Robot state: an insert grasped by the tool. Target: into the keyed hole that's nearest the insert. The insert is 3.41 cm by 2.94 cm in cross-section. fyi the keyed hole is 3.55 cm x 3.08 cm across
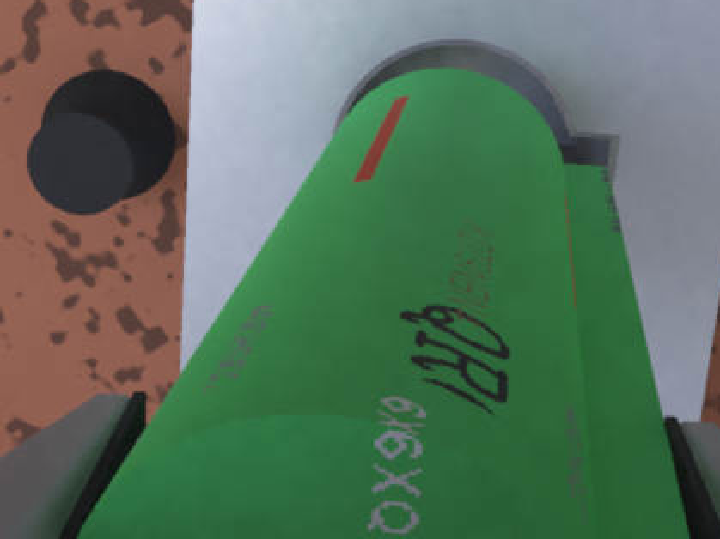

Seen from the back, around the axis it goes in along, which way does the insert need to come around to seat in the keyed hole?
Clockwise
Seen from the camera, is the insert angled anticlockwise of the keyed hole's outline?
Yes
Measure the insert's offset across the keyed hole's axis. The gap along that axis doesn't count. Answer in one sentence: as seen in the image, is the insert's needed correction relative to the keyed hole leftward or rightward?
Its needed correction is rightward.
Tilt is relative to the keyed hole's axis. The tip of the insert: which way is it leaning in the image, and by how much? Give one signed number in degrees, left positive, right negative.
-5°
